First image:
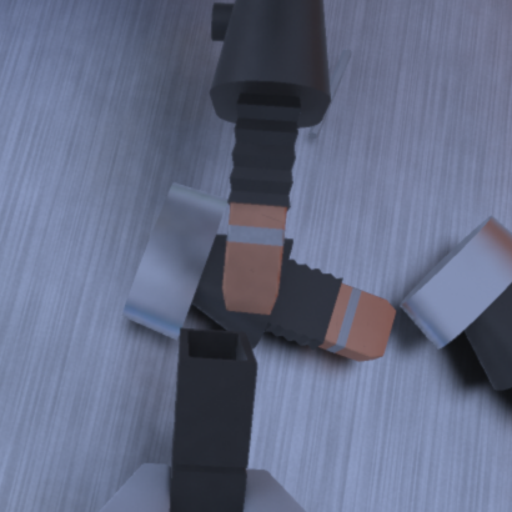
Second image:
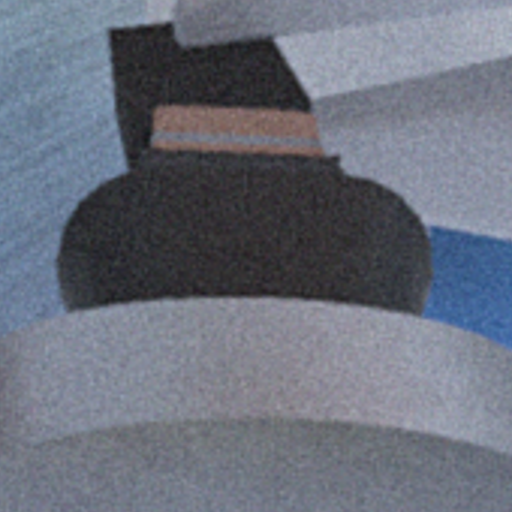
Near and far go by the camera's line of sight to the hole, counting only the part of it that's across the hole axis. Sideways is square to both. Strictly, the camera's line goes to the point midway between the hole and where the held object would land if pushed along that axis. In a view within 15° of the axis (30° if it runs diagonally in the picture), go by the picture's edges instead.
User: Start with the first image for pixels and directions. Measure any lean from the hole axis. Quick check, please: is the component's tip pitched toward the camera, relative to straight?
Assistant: Yes

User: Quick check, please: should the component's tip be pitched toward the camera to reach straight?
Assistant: No

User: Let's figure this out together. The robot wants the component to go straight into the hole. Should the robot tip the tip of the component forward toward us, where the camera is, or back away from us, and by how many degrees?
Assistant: Back away from us, 6 degrees.

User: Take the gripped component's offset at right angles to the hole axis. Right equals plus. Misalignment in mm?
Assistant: 5 mm

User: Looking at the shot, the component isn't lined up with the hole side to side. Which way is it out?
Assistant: Right
